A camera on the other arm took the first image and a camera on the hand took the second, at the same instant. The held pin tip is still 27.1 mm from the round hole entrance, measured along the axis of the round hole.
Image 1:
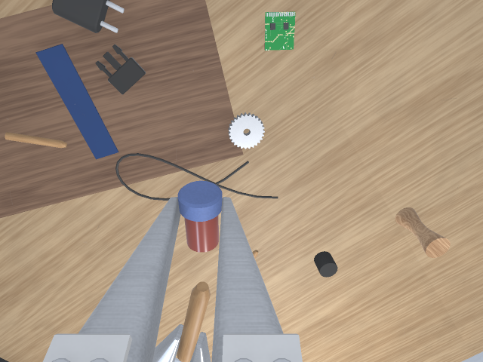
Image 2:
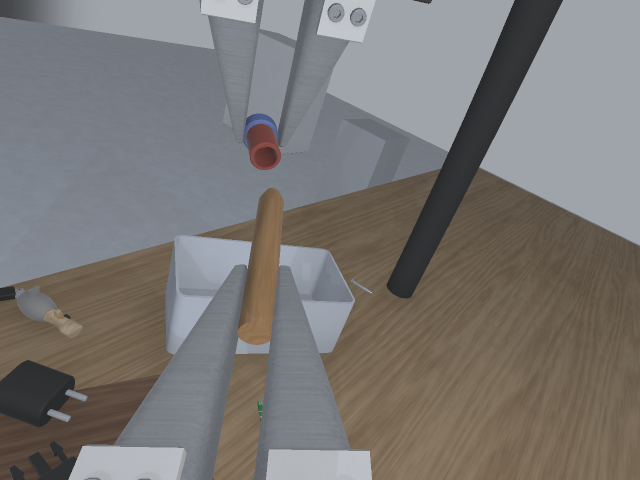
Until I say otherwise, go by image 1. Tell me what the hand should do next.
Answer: Tilt the held pin's rear end 12 degrees to the right and 2 degrees nearer to the camera, pivoting on its tip. Move the held pin 1.4 mm to the right and 0.7 mm further from the camera. Then guide it straight in.
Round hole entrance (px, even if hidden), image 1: (203, 241)
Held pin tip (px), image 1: (202, 286)
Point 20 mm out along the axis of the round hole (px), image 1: (205, 274)
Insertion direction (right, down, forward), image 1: [0.02, -0.82, -0.57]
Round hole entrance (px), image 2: (265, 157)
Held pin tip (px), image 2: (272, 194)
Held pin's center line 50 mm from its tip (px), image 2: (259, 301)
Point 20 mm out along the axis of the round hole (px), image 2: (272, 185)
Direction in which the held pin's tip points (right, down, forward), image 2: [-0.02, -0.64, 0.77]
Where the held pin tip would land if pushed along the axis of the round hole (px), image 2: (262, 154)
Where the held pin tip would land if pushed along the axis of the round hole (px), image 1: (199, 242)
